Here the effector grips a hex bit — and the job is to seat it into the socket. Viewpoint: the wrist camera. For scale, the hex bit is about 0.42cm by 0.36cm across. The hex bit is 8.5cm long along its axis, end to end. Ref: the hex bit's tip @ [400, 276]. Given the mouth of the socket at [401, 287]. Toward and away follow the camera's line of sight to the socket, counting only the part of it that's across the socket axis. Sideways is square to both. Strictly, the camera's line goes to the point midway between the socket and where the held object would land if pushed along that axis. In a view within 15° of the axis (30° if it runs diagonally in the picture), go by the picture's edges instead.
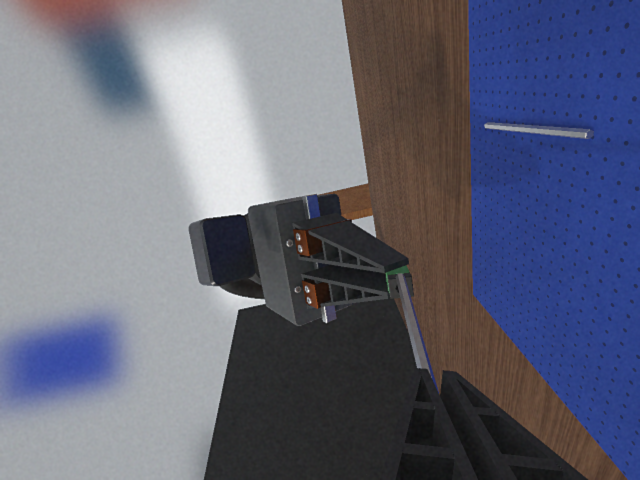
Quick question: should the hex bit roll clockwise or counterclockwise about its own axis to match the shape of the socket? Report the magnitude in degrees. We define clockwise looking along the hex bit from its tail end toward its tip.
Hard to tell from this view: somewhere between 8.0° clockwise and 21.0° counterclockwise. I'd look again from closer, or from another side.
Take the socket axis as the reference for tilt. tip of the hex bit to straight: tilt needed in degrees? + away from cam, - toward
+10.2°
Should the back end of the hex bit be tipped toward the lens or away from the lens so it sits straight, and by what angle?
Toward the lens, 10.2°
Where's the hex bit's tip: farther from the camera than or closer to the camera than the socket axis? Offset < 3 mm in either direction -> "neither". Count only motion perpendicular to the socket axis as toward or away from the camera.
Closer
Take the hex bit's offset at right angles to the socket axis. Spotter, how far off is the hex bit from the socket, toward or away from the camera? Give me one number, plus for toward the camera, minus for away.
+7 mm
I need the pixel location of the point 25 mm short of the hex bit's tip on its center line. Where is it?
[408, 306]
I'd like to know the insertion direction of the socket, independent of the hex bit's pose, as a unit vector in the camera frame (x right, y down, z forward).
[0.12, -0.19, 0.97]
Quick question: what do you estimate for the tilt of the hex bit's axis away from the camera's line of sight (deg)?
28.9
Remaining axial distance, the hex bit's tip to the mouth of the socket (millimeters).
3 mm
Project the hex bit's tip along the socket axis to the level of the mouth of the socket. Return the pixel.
[399, 274]
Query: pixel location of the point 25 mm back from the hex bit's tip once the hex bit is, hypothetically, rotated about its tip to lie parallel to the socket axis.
[407, 295]
